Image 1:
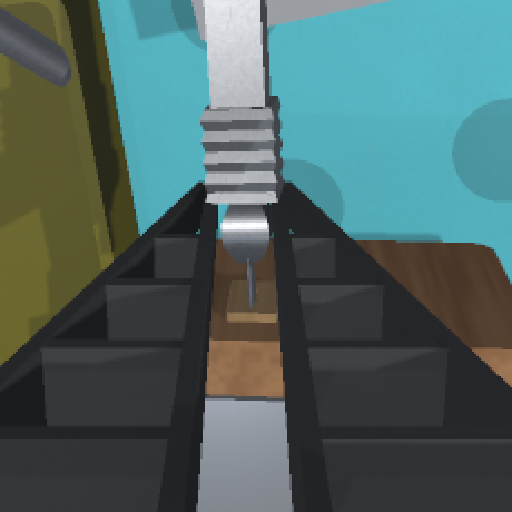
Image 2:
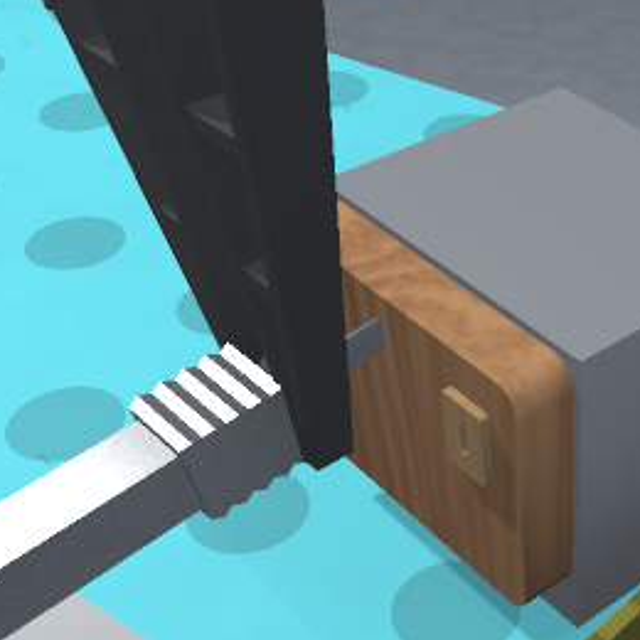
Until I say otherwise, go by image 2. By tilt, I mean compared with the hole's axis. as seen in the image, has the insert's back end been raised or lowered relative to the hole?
it's been lowered.
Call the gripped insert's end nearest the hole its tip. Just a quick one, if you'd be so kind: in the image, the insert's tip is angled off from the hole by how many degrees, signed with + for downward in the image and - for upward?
-5°
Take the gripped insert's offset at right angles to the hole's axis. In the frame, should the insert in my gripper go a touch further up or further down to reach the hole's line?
down
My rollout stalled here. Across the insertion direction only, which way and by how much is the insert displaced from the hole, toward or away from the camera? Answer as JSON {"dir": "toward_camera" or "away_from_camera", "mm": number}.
{"dir": "toward_camera", "mm": 13.5}
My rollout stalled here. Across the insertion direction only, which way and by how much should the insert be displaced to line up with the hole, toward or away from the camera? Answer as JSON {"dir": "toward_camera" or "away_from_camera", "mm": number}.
{"dir": "away_from_camera", "mm": 13.5}
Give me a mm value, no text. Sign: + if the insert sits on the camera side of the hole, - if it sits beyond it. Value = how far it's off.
13.5
